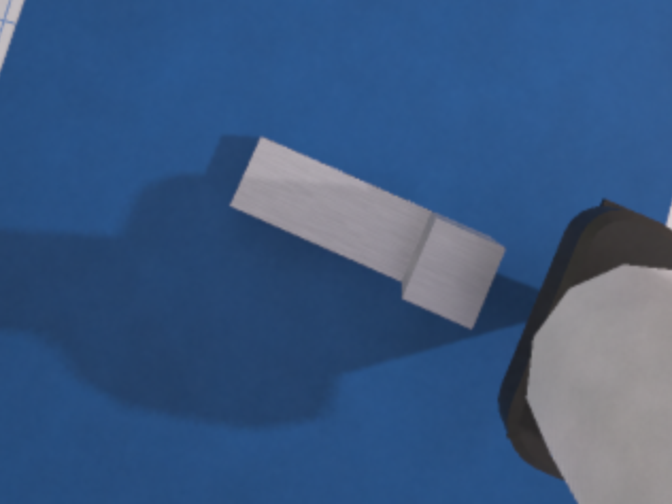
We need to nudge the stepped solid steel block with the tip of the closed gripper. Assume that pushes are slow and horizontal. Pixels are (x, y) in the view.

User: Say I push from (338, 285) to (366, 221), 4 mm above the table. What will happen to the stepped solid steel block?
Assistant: It slides, and turns clockwise by about 35° (seen from above).

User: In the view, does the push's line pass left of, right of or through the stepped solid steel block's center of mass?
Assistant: Left of it

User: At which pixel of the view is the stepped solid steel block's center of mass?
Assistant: (408, 245)

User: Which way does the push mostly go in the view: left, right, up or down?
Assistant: up
